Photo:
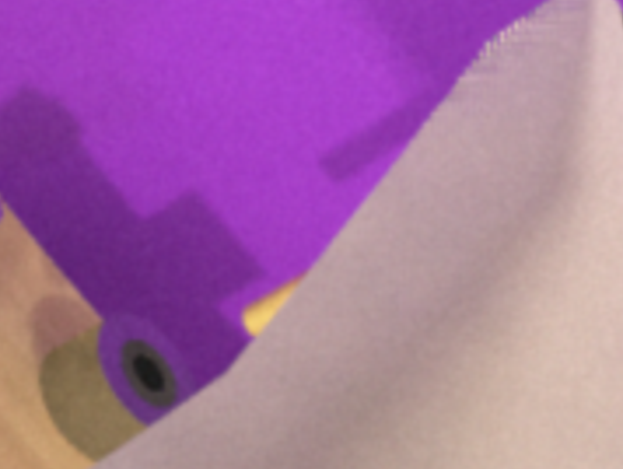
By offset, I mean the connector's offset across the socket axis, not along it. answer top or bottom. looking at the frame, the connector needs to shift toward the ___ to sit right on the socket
top
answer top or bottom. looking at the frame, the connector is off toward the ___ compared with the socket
bottom
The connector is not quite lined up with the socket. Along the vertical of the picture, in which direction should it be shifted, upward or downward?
Upward
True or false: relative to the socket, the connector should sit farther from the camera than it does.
True
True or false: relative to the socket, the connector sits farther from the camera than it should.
False
